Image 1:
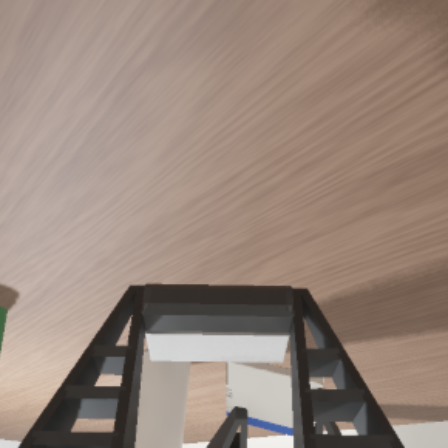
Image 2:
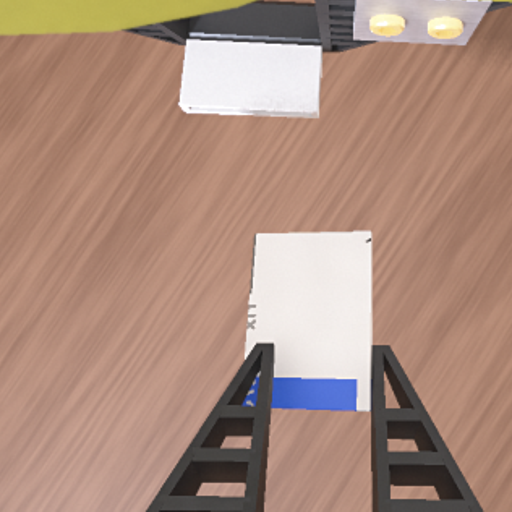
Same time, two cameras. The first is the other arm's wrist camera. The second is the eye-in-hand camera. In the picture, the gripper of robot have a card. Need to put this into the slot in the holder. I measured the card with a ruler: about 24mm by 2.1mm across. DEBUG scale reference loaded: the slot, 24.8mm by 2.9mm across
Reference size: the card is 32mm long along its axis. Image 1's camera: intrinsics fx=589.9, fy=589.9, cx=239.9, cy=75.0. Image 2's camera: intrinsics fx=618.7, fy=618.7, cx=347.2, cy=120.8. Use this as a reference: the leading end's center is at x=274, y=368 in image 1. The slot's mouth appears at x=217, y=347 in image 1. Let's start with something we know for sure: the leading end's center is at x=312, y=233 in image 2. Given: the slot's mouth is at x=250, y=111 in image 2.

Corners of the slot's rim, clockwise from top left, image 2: x=187, y=106, x=311, y=112, x=311, y=116, x=190, y=110
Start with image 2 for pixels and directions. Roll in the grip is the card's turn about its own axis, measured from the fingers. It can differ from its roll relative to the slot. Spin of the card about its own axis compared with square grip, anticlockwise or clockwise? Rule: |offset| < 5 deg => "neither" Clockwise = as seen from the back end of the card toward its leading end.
Anticlockwise
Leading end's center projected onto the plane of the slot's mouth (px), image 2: x=319, y=119
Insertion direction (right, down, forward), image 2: [0.04, -0.97, 0.25]
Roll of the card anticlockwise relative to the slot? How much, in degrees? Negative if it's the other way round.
14
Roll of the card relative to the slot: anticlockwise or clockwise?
Anticlockwise
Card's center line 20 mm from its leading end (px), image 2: x=308, y=338
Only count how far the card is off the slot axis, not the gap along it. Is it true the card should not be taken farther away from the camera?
Yes
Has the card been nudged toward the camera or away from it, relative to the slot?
Away from it
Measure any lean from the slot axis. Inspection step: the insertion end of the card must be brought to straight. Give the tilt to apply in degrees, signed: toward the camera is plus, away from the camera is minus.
8°
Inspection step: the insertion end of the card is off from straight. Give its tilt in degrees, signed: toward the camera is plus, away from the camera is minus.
-8°
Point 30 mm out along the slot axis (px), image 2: x=237, y=262
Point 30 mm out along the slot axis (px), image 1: x=217, y=394
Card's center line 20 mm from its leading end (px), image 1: x=271, y=406
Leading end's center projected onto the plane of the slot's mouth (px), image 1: x=282, y=329
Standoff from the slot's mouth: 23.5 mm
